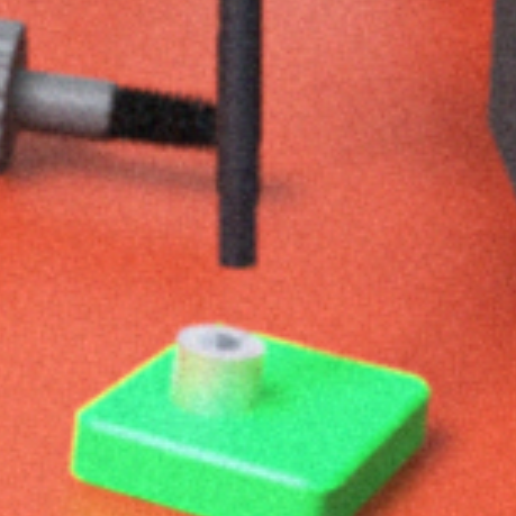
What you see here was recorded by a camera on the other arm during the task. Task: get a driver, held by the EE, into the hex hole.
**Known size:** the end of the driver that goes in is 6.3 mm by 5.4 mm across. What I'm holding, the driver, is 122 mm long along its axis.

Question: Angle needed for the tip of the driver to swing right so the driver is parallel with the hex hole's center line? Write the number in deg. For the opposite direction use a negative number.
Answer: -7
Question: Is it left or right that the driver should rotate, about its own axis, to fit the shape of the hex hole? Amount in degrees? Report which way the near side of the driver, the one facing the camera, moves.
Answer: Unclear from this view: probably between 1 degree left and 33 degrees right. A closer look or another angle would help.
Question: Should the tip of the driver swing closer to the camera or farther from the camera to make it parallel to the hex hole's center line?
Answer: farther
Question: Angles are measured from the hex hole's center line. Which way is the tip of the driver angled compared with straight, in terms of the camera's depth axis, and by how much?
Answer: Toward the camera, 10°
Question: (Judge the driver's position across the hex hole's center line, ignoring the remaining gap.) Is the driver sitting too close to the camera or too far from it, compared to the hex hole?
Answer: Too far
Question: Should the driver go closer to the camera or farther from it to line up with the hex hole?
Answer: Closer
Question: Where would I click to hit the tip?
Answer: (237, 266)
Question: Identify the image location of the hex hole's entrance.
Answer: (221, 342)
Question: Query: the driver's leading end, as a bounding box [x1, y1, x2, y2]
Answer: [217, 263, 258, 270]
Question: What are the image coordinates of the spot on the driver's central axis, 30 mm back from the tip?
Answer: (239, 44)
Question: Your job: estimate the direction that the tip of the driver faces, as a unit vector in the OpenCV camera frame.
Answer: [-0.01, 1.00, 0.05]
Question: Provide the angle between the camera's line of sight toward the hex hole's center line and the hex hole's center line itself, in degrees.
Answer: 70 degrees
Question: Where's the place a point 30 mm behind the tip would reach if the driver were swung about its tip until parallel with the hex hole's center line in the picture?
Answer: (265, 52)
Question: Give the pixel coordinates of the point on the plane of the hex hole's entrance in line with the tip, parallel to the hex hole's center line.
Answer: (228, 337)
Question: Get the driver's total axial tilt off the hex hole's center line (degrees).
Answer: 12 degrees
